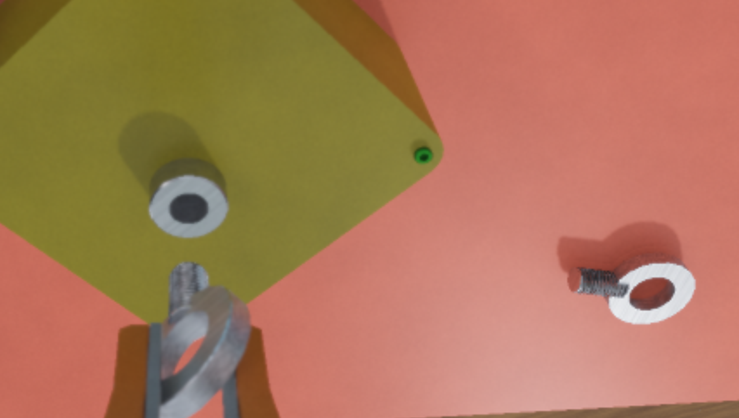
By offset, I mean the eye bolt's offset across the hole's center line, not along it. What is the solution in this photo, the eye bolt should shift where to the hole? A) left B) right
B
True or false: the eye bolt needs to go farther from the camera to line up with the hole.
True
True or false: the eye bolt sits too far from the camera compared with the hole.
False
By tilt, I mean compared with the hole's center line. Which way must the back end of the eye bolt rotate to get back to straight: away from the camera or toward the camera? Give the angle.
Away from the camera, 12°
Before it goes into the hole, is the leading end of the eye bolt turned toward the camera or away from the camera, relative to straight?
away
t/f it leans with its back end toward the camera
true
